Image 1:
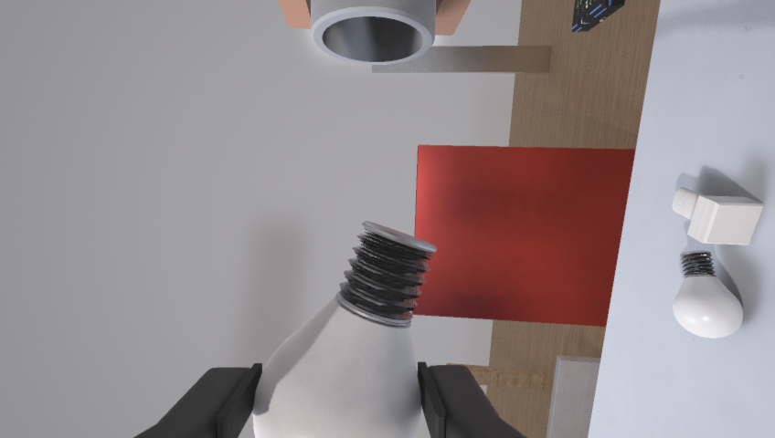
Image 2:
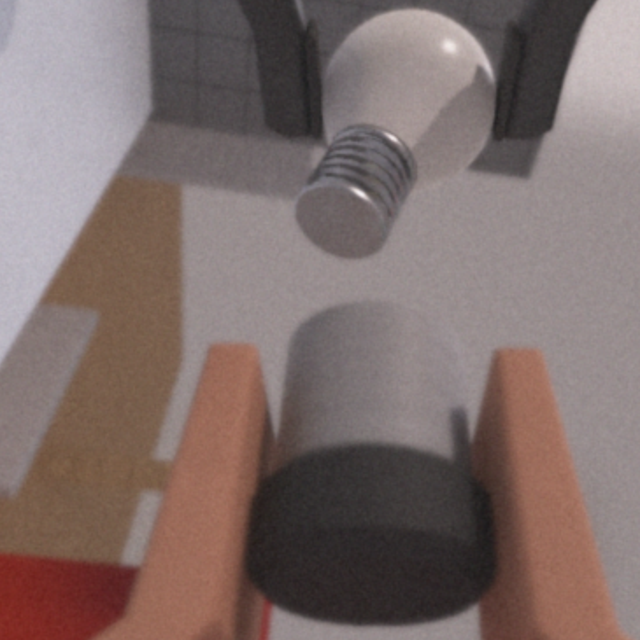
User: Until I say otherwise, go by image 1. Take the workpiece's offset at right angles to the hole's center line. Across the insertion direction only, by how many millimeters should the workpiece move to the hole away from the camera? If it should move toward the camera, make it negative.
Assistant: -8.9 mm

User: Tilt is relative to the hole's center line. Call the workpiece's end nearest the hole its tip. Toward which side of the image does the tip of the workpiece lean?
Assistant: Right

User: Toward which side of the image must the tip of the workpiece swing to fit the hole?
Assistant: Left

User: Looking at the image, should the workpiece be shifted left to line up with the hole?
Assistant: Yes

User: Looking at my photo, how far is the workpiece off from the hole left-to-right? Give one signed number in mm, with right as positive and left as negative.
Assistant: +4.8 mm
